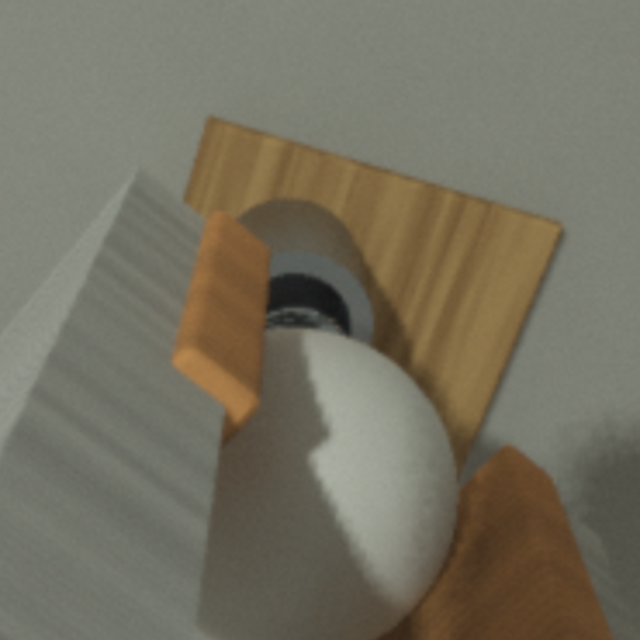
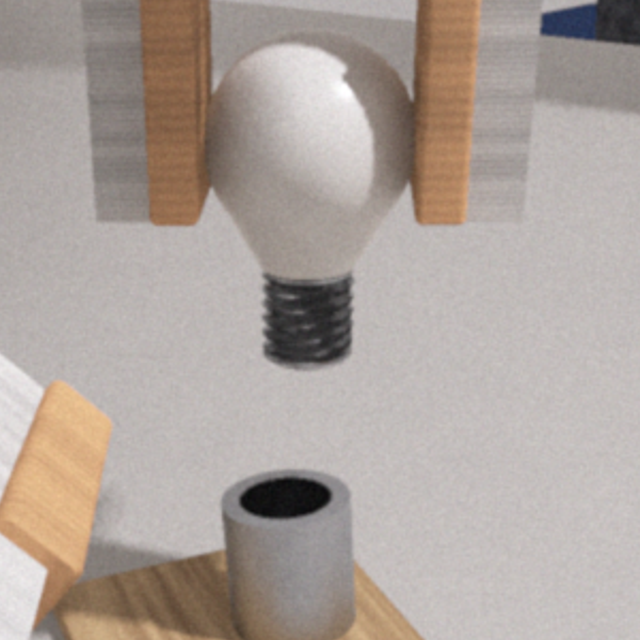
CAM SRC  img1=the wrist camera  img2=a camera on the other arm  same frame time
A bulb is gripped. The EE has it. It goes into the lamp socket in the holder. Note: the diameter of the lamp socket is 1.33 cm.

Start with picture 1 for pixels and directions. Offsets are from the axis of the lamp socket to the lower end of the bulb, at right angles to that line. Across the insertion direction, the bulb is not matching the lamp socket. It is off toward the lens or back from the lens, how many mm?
Toward the lens, 6 mm.
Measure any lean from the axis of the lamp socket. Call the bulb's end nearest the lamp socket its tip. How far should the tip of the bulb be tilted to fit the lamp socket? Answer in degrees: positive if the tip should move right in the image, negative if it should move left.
-2°
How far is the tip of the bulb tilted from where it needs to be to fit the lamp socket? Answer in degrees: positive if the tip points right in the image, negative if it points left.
+2°
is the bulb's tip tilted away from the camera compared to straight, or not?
yes
